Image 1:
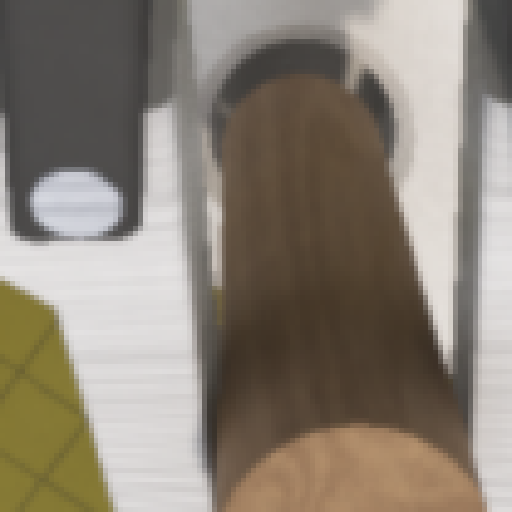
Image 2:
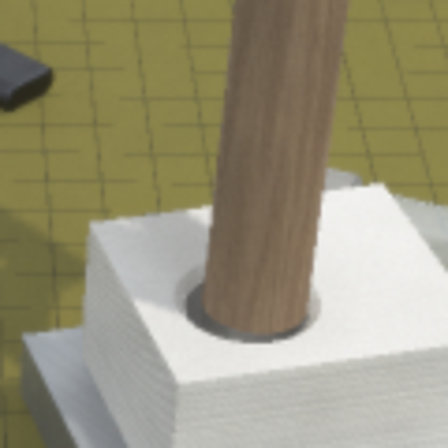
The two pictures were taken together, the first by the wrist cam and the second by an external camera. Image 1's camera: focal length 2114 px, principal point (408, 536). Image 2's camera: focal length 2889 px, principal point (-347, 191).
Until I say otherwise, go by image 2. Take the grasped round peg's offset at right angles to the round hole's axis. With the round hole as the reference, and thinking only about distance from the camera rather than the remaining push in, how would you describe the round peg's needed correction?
Further from the camera
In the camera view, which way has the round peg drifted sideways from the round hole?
To the right
